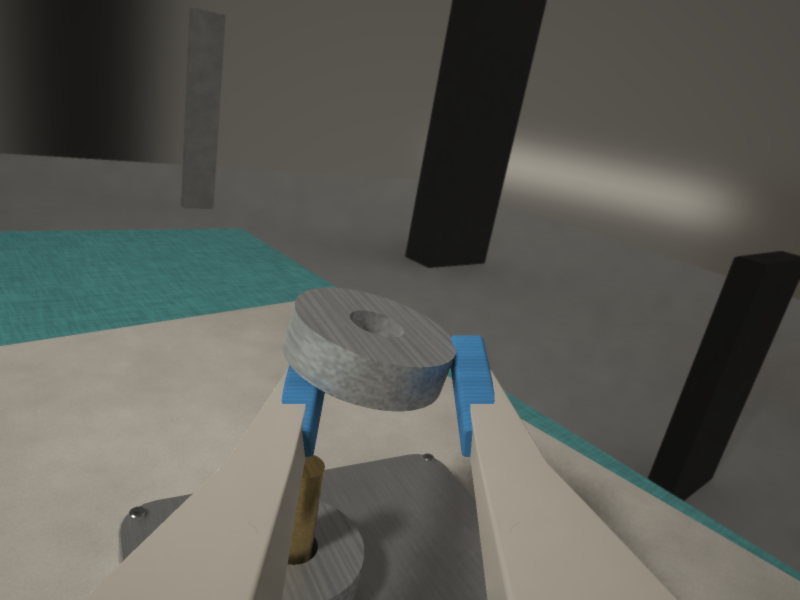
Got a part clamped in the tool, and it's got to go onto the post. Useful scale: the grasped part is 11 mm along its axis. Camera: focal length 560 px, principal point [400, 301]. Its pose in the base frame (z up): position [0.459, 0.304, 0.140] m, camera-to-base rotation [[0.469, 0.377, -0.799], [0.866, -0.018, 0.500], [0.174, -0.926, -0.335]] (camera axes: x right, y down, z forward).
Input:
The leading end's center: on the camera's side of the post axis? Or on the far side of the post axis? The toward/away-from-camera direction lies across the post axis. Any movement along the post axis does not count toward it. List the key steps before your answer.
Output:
Leading end at [363, 364], post at [305, 465]
Gap along the axis ≈ 31.7 mm
Pushed straight on, it lands at [344, 472]
Its miss has a component of 2.3 px towards the camera
Scale that way ≈ 2.43 px/mm
Offset = 2.3 / 2.43 = 0.9 mm
Final answer: Camera's side

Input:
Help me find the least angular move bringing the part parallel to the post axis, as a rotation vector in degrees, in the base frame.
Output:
[7, -4, 0]

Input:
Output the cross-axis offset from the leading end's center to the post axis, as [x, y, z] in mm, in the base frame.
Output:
[-5.5, -8.9, 0.0]

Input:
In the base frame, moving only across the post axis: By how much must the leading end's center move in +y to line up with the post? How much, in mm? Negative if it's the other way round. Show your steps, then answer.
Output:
Move right ≈ -10.5 mm, along [0.45, 0.89, 0.00]
Move away from the camera ≈ 0.9 mm, along [-0.89, 0.45, 0.00]
y: -10.5 × 0.89 + 0.9 × 0.45 = -8.9 mm
Final answer: -8.9

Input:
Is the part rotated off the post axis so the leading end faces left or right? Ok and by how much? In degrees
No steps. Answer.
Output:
8° left

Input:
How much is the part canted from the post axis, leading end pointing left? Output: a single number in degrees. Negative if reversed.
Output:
8

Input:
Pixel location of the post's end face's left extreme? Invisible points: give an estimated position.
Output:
[285, 462]

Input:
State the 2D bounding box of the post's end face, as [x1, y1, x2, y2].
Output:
[285, 453, 324, 478]

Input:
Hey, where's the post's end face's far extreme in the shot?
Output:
[307, 453]

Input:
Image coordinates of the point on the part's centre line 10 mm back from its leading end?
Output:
[375, 328]

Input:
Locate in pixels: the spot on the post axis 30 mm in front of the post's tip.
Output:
[319, 362]

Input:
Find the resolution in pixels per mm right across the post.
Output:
3.9

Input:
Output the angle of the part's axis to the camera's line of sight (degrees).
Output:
64

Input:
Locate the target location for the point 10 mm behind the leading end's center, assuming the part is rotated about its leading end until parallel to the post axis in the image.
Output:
[369, 326]
